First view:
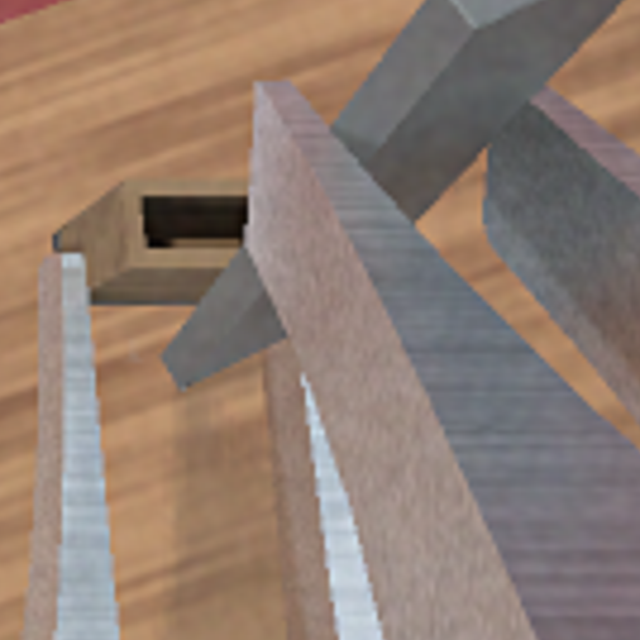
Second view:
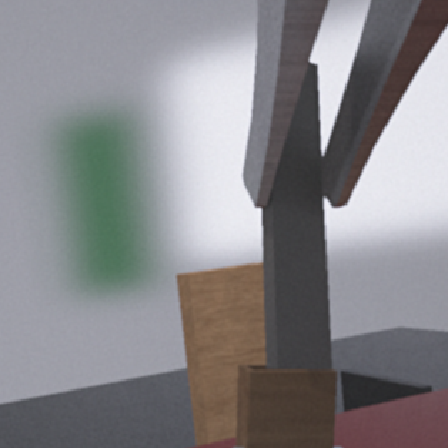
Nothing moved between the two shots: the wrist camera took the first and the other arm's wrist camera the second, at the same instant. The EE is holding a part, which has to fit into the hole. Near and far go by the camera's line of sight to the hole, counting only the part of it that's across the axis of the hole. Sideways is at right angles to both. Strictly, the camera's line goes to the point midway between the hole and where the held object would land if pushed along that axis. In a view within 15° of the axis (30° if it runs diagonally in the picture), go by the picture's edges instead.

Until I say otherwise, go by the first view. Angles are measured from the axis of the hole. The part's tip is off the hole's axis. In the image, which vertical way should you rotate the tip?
Up

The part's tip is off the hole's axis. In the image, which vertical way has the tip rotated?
Down

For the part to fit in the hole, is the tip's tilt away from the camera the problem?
No

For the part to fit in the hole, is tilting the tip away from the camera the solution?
Yes

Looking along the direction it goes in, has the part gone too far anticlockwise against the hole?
Yes

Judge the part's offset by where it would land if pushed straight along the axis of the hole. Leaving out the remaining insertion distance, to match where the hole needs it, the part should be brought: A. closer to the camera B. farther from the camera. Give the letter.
B

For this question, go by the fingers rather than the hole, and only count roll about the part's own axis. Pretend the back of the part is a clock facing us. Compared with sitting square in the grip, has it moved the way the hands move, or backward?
It has moved backward, 24°.

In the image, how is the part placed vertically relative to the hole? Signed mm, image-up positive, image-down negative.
-9 mm
